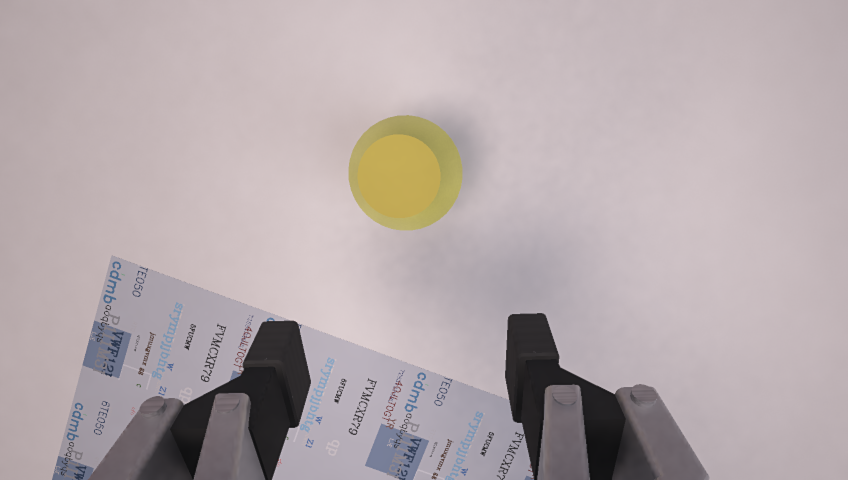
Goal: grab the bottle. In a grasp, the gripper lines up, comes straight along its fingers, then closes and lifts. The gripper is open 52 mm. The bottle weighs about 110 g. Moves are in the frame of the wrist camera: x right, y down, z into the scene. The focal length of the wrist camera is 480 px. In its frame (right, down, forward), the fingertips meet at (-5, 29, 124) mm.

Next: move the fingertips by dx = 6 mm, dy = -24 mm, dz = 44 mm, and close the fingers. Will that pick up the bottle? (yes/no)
no

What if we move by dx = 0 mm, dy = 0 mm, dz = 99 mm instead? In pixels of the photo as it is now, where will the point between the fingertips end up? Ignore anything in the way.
(413, 301)

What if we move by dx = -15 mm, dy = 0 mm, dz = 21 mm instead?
(359, 334)
